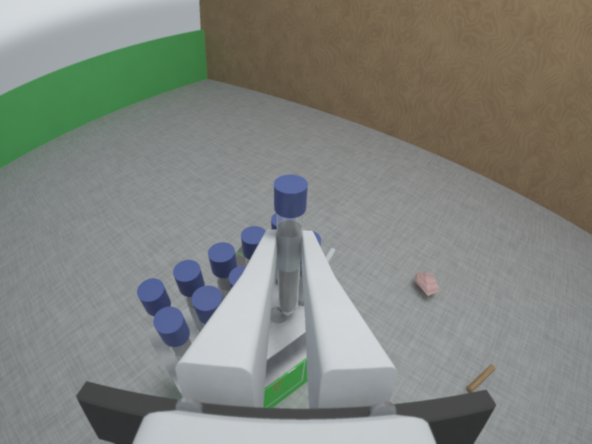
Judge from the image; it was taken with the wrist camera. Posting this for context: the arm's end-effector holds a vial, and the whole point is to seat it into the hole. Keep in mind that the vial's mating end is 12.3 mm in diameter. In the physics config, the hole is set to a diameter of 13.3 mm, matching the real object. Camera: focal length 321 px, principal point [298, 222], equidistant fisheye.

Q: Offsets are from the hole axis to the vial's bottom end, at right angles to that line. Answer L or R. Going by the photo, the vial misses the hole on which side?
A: R
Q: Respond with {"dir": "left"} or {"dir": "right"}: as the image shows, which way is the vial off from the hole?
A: {"dir": "right"}
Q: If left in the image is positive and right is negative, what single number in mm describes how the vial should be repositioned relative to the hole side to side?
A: +6 mm
